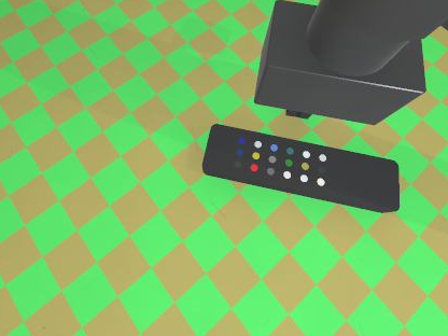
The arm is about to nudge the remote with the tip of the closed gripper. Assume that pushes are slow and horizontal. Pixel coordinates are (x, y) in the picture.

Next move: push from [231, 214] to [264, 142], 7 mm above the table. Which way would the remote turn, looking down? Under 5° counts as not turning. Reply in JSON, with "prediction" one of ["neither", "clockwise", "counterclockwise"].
{"prediction": "clockwise"}
